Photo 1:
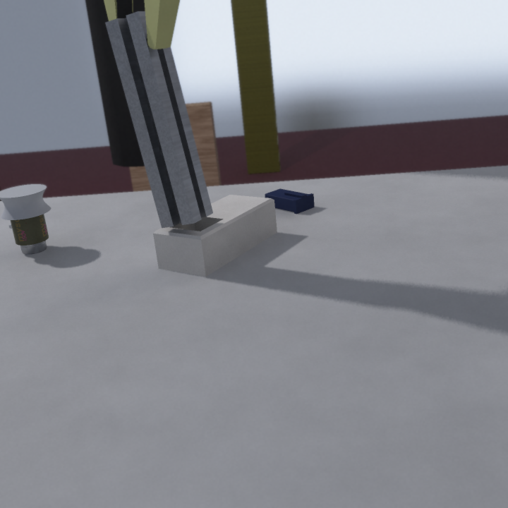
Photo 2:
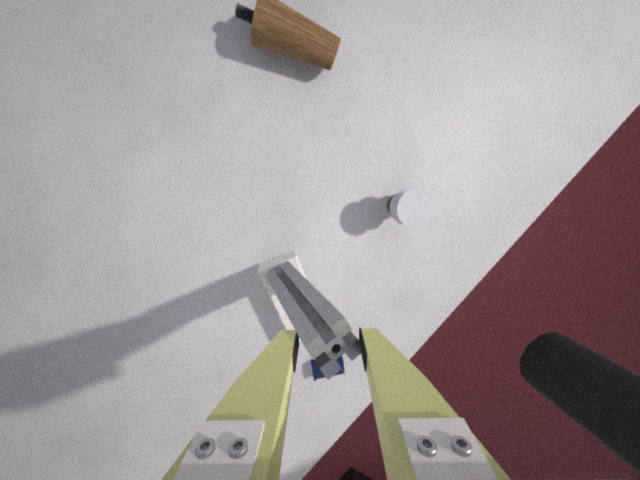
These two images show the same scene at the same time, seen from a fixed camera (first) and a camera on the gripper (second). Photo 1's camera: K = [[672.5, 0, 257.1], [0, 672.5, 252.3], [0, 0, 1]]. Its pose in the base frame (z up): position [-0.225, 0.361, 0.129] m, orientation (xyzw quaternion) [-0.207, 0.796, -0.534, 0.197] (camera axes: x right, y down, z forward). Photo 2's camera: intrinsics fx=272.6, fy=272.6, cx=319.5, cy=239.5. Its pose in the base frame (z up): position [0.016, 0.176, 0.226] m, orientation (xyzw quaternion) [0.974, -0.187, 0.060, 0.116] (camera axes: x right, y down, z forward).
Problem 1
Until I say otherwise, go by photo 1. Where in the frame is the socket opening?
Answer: [196, 223]
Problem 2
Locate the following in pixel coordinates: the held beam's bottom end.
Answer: [187, 220]
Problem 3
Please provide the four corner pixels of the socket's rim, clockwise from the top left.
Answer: [169, 227], [193, 215], [223, 219], [200, 231]
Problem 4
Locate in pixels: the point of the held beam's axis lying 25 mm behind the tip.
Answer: [175, 173]
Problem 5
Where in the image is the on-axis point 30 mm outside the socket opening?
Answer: [189, 167]
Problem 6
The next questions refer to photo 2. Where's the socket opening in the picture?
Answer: [286, 284]
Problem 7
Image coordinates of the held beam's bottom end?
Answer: [283, 278]
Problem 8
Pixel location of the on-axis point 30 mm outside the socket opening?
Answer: [288, 300]
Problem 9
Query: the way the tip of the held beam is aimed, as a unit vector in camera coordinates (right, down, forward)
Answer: [-0.34, -0.16, 0.93]
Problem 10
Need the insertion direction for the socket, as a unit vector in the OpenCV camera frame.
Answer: [-0.16, -0.20, 0.97]
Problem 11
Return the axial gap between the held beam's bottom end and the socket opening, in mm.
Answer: 3.8
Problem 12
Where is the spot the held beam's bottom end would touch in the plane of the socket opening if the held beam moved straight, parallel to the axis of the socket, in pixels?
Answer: [282, 276]
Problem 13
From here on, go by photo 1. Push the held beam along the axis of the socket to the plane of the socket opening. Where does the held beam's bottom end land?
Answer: [188, 227]
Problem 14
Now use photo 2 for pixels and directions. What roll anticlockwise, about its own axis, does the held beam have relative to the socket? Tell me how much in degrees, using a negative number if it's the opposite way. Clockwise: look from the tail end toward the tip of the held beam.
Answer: 9
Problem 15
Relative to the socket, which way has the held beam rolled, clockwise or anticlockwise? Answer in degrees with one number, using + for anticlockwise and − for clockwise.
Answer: 9
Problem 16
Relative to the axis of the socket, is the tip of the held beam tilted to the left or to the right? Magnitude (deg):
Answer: 11 degrees left
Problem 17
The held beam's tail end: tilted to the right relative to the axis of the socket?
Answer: Yes
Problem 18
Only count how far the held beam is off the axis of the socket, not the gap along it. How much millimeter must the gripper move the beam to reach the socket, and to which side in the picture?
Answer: 2.3 mm to the right
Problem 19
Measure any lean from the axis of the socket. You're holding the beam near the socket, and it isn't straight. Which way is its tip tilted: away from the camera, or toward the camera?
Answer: away
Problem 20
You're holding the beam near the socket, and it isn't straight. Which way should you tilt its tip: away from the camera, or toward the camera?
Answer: toward
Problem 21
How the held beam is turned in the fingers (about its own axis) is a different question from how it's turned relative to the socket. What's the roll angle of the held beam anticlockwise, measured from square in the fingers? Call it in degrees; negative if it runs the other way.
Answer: 28
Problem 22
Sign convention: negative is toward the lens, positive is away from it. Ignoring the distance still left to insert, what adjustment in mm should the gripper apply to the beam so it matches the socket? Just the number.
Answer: 6.8
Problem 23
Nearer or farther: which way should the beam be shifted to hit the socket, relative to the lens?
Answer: Farther
